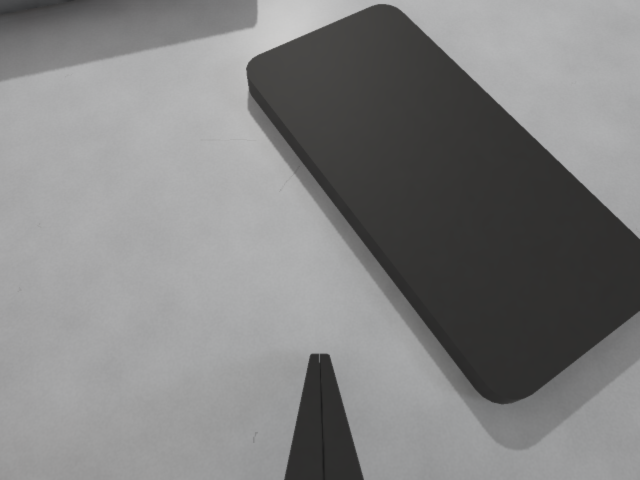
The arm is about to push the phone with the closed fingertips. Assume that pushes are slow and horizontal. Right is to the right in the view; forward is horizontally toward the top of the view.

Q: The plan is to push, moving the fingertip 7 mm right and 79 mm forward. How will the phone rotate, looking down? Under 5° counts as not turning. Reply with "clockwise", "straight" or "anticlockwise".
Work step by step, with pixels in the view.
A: The push goes from (319, 358) to (340, 140).
In the view, it goes mostly up.
The center of mass is at (432, 167).
The push's line passes left of the center of mass.
Pushing up, left of the center of mass, turns it clockwise.
Answer: clockwise
